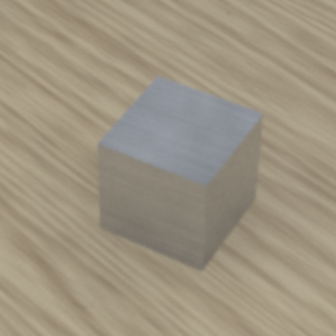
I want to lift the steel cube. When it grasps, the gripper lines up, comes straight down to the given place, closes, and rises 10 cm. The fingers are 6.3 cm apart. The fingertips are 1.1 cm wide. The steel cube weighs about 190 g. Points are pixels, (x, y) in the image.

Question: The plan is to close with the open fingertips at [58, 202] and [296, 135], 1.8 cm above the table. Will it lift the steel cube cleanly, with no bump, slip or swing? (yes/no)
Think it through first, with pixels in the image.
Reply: Way in: clear.
The fingers overlap it by 1.1 cm from their tips.
Width at the pads: 4.0 cm
Once gripped, the pads press on it about 10° from head-on.
Weight: about 190 g
Center of mass: [179, 172], 0.2 cm horizontally from the middle of where it's gripped
The pads can hold that.
Answer: yes
